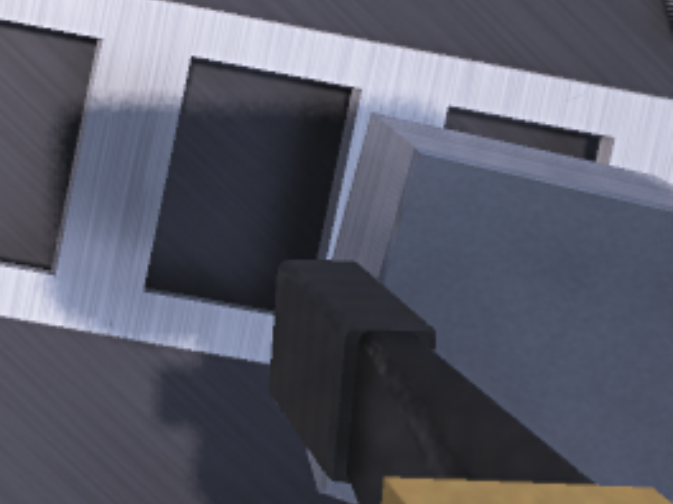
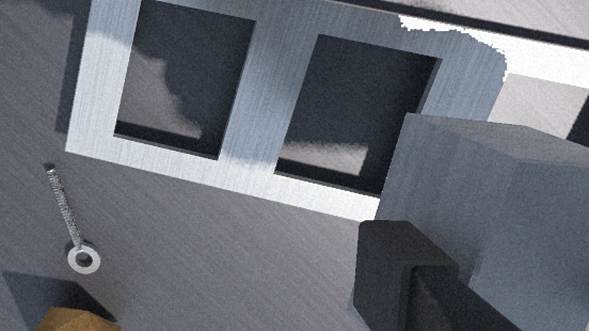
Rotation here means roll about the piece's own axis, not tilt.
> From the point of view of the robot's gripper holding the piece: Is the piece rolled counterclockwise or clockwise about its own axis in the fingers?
Clockwise

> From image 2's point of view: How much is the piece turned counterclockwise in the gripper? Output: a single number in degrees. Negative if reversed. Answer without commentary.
-11

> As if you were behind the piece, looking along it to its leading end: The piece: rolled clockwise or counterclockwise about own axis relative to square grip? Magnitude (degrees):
Clockwise, 11°
